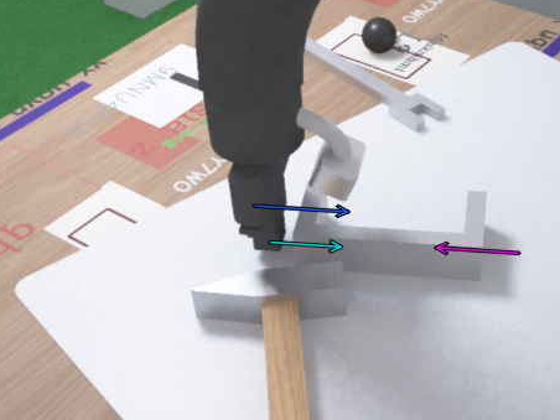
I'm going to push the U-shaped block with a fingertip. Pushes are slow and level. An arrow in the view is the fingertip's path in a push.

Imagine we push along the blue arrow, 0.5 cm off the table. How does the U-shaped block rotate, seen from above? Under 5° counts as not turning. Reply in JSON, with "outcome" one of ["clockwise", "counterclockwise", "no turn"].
{"outcome": "clockwise"}
